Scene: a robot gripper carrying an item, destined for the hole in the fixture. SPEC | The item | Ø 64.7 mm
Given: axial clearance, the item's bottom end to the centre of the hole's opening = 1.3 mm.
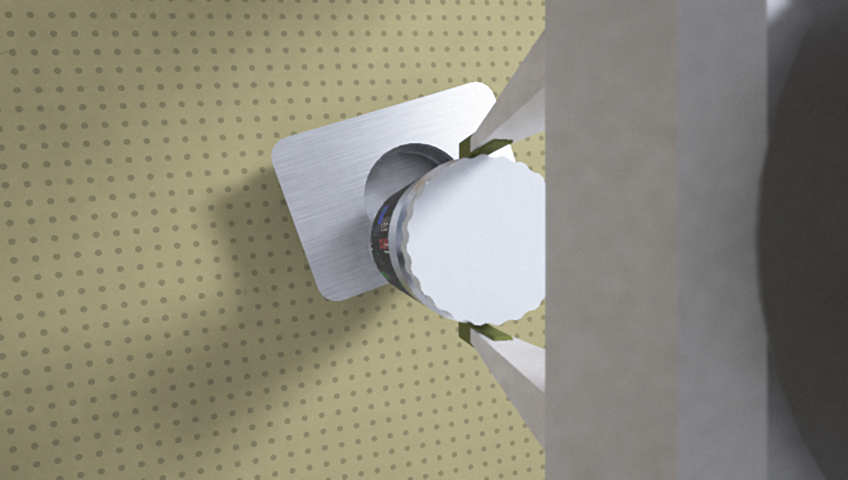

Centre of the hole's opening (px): [418, 196]
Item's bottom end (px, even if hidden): [421, 240]
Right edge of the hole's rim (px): [469, 198]
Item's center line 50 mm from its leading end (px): [442, 240]
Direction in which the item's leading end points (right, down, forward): [-0.22, 0.00, 0.98]
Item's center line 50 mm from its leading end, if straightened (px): [441, 240]
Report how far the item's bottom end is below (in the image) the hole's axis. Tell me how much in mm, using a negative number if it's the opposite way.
26.2
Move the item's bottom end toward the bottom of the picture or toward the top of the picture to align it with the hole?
Up
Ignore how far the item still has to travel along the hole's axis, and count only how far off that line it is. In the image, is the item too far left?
No
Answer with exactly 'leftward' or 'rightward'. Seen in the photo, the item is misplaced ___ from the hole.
rightward
